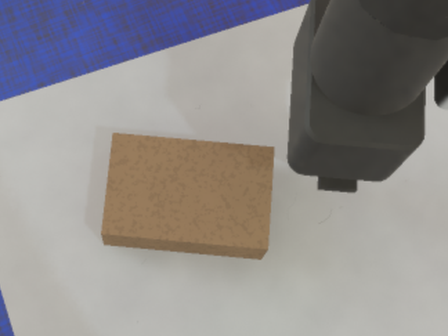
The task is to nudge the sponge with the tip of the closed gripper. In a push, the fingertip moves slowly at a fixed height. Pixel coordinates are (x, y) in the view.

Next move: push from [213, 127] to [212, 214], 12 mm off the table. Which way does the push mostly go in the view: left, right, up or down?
down

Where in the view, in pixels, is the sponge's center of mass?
[187, 196]

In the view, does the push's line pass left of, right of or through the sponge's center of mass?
Right of it

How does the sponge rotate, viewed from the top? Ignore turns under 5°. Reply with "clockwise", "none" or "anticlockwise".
clockwise
